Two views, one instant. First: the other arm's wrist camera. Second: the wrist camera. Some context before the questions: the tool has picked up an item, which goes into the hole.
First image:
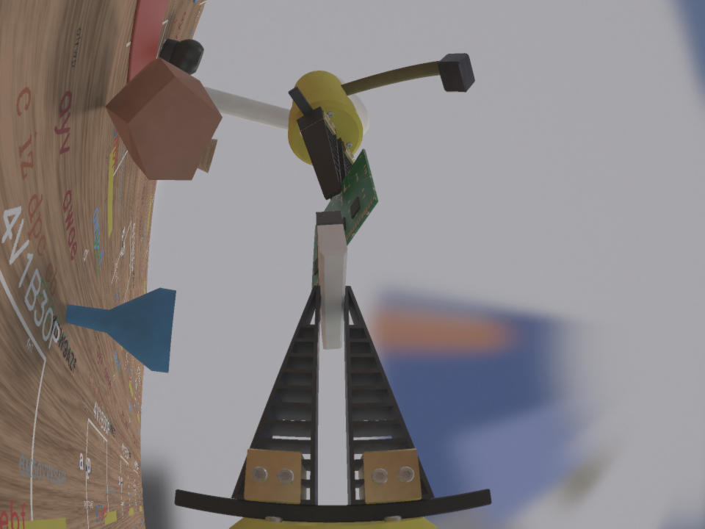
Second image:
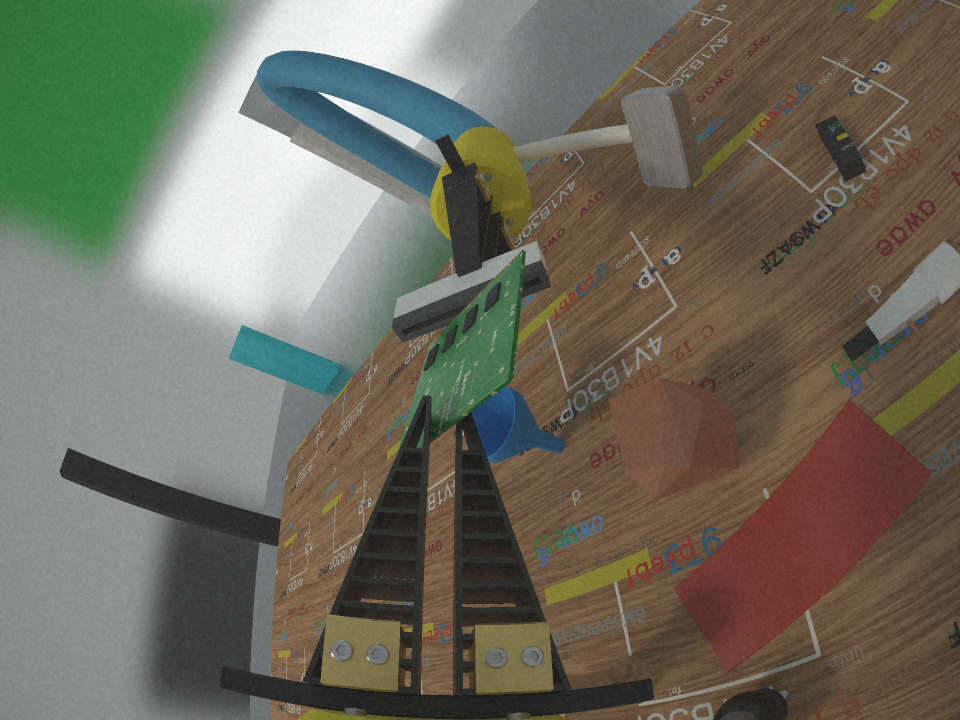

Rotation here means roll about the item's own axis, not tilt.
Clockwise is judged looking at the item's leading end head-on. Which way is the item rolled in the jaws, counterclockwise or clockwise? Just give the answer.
Counterclockwise

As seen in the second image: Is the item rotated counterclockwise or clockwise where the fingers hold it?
Clockwise
